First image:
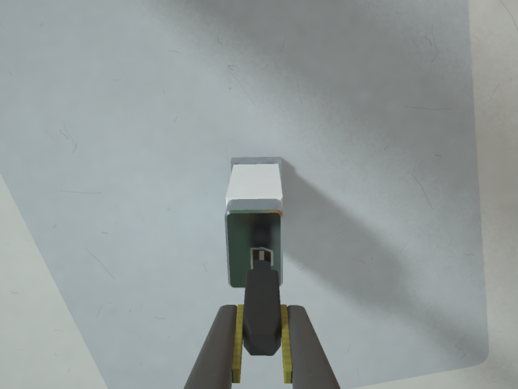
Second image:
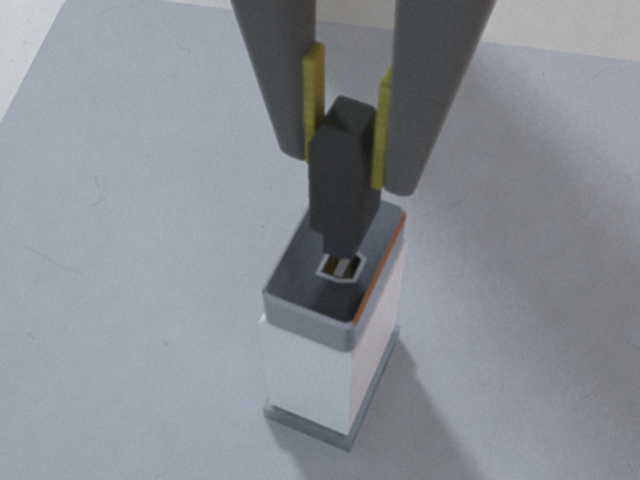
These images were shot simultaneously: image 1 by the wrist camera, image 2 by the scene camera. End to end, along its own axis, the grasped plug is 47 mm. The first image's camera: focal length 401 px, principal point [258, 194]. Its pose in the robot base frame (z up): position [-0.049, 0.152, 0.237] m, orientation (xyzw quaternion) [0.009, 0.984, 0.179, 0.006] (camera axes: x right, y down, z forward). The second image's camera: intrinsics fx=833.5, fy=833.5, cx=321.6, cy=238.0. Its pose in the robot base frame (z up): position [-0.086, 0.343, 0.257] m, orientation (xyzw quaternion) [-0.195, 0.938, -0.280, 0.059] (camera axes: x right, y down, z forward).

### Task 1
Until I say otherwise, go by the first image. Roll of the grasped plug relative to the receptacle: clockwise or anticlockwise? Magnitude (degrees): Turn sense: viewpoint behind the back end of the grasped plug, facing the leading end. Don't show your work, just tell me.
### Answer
1.2 degrees clockwise
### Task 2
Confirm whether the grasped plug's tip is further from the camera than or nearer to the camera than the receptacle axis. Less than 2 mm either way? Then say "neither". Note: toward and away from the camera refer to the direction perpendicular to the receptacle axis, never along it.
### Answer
neither
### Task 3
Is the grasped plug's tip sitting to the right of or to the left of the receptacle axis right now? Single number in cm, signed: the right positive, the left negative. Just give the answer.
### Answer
0.02
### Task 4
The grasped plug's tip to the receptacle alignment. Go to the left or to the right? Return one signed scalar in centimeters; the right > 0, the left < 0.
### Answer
-0.02
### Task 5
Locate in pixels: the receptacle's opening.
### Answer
[261, 258]
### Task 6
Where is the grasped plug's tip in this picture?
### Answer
[262, 268]
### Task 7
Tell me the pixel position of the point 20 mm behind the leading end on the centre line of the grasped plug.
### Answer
[262, 295]
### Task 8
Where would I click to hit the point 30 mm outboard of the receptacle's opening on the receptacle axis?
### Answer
[261, 298]
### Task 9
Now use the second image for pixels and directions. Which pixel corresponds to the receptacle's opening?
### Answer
[342, 263]
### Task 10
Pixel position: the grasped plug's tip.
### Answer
[343, 245]
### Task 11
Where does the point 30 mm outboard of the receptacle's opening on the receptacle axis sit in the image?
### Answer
[345, 191]
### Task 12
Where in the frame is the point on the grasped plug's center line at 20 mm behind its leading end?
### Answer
[345, 196]
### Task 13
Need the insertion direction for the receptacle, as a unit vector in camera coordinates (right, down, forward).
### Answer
[0.00, 0.55, 0.84]
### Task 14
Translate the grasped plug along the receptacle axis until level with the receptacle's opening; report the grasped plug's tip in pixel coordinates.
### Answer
[343, 264]
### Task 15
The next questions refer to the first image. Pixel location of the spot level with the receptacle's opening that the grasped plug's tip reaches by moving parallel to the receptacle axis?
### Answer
[262, 258]
